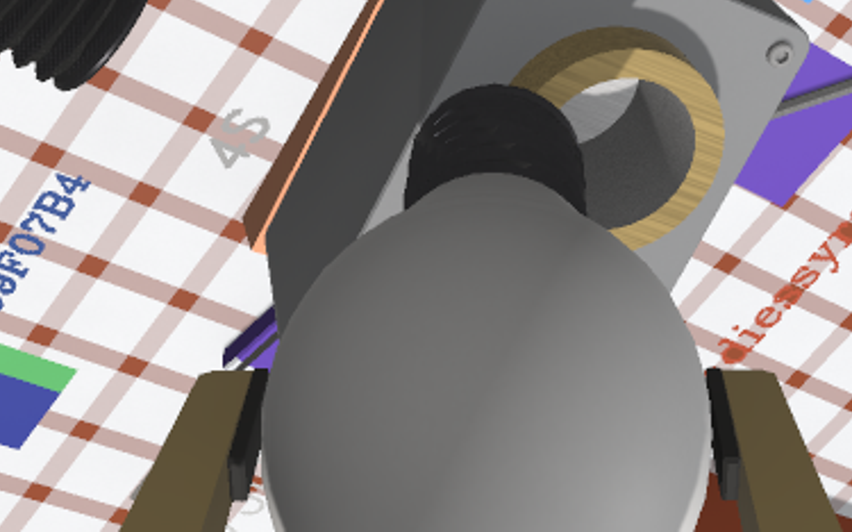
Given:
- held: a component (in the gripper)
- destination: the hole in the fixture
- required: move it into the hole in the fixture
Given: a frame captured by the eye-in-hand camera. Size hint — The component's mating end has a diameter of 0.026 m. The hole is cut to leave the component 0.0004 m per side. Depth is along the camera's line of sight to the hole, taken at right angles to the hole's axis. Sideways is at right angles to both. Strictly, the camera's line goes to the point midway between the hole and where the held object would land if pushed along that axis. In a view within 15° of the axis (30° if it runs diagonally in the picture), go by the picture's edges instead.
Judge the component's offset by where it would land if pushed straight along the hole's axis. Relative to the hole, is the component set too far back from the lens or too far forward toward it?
Too far forward toward the lens, 13.5 mm.
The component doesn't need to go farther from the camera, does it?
Yes, it does.
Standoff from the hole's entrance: 4.3 mm
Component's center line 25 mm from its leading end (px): (493, 256)
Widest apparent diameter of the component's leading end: 158 px
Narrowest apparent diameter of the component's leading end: 139 px
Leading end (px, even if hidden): (496, 157)
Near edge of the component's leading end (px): (463, 93)
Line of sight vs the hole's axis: 36°
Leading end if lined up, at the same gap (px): (624, 169)
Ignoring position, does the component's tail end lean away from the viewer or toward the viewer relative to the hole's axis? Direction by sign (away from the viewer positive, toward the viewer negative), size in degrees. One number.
-8
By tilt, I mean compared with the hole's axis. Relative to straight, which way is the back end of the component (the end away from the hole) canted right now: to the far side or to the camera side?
Camera side
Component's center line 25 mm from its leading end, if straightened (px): (542, 256)
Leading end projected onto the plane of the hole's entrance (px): (490, 143)
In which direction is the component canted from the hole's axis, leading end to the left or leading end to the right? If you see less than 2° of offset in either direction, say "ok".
Right
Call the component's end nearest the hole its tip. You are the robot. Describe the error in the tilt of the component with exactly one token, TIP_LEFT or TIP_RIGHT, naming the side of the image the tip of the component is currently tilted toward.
TIP_RIGHT
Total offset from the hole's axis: 20.9 mm
